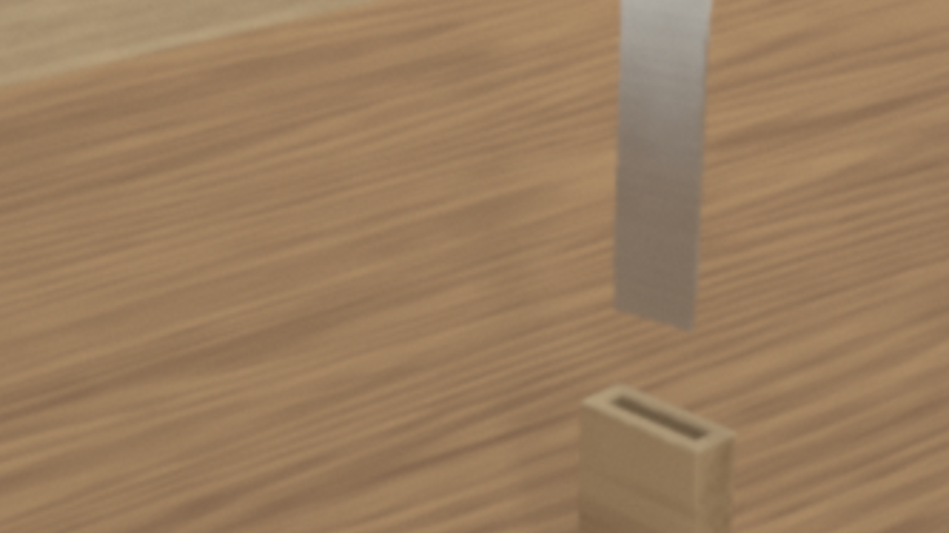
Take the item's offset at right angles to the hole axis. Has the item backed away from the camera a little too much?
No
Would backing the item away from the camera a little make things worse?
No
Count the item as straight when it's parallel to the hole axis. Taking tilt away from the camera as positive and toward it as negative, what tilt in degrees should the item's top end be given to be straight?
-8°
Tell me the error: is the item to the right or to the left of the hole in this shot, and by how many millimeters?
To the left, 1.2 millimeters
